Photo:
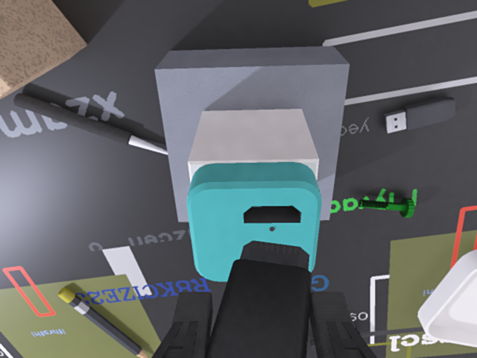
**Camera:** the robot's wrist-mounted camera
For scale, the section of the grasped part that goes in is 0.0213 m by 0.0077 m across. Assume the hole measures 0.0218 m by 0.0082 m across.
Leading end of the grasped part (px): (275, 251)
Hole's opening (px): (272, 214)
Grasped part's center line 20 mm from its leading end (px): (266, 303)
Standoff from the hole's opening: 22.0 mm
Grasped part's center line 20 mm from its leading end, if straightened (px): (280, 302)
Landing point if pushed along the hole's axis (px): (272, 210)
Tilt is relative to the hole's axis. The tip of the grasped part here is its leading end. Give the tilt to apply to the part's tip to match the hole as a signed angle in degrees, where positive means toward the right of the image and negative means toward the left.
-12°
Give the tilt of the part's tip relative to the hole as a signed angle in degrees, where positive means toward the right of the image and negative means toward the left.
+12°
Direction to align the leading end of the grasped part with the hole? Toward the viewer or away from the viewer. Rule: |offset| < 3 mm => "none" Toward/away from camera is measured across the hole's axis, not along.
none
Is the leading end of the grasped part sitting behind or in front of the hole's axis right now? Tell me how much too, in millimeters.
2.2 mm in front
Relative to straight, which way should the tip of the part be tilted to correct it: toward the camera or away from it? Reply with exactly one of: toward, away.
away
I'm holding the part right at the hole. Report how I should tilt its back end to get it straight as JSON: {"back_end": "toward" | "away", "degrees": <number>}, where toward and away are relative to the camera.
{"back_end": "toward", "degrees": 2}
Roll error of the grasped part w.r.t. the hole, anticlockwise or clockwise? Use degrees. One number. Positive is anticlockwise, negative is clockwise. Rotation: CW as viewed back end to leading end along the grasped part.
0
